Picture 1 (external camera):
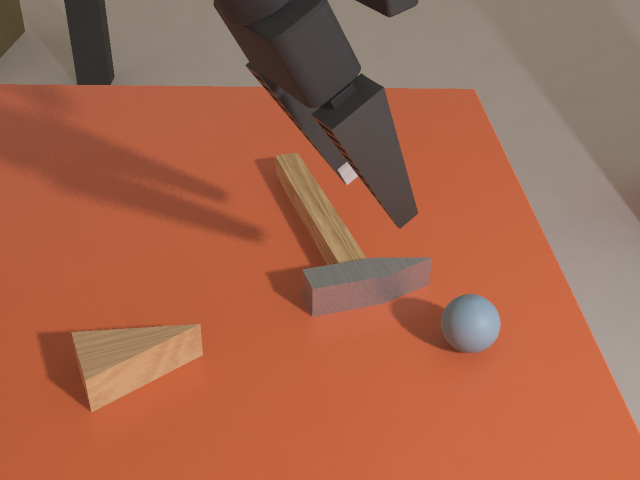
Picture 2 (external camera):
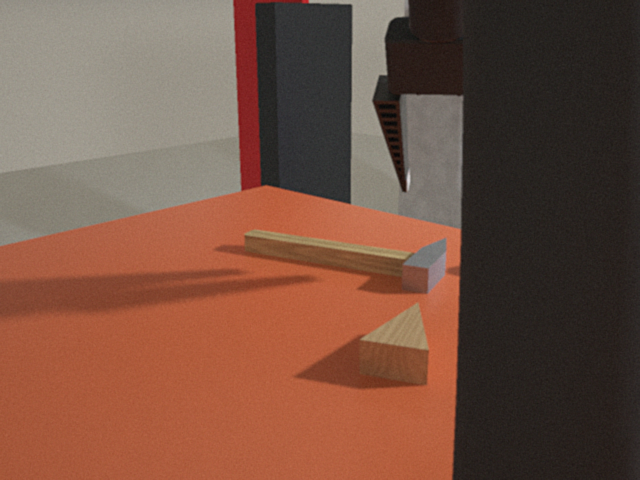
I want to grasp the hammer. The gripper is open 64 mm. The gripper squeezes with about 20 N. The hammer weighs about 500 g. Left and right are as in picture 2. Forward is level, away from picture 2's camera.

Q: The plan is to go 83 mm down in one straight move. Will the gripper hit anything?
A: Yes.
